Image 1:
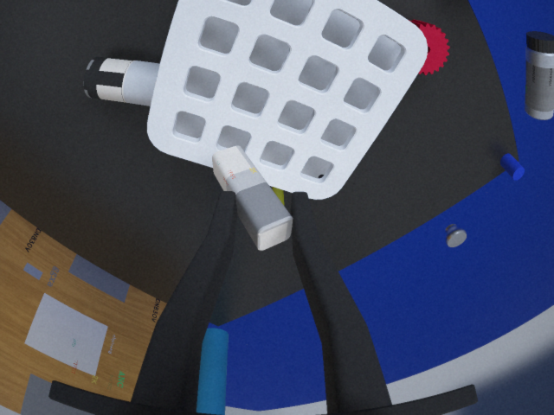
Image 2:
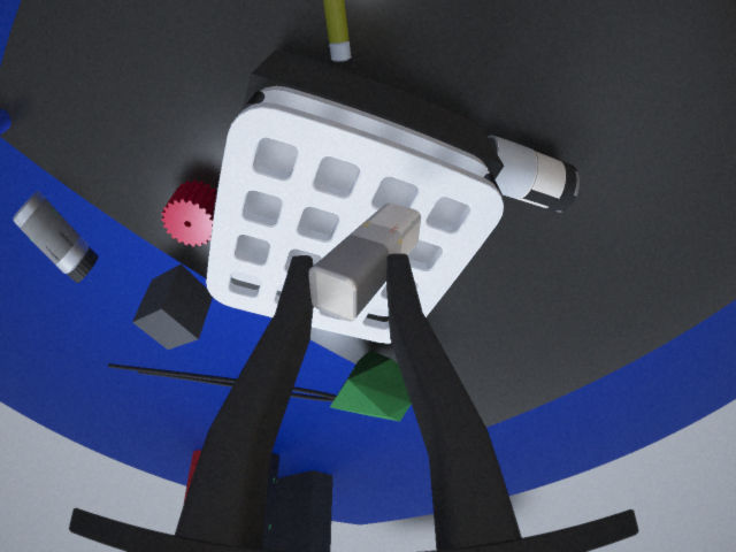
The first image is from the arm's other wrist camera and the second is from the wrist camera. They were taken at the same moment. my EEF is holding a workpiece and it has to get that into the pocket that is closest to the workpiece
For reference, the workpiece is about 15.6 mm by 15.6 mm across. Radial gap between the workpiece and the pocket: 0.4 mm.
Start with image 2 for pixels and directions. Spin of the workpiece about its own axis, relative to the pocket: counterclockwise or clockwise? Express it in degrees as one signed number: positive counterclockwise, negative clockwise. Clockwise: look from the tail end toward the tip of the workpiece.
+22
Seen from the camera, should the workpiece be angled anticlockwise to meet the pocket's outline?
No
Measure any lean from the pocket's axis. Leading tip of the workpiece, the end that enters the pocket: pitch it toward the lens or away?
Toward the lens
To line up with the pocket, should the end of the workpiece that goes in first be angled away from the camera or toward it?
toward
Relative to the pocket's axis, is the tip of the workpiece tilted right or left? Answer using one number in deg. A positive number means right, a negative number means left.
+26
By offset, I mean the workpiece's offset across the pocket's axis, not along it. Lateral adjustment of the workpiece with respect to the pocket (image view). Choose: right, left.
Left
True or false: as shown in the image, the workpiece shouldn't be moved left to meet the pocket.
False
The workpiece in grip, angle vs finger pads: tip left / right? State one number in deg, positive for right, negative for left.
+29
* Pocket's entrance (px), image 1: (233, 141)
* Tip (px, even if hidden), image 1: (227, 160)
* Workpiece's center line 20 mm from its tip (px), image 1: (244, 186)
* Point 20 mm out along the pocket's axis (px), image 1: (229, 161)
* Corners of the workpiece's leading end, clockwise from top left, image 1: (212, 153), (240, 144), (240, 166), (214, 175)
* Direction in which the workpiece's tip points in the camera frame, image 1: [-0.49, -0.69, 0.53]
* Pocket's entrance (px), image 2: (395, 197)
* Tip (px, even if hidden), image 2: (401, 223)
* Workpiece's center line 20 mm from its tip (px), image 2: (377, 247)
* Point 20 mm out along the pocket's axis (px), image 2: (398, 226)
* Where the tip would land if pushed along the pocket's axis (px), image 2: (398, 196)
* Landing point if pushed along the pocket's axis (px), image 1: (230, 142)
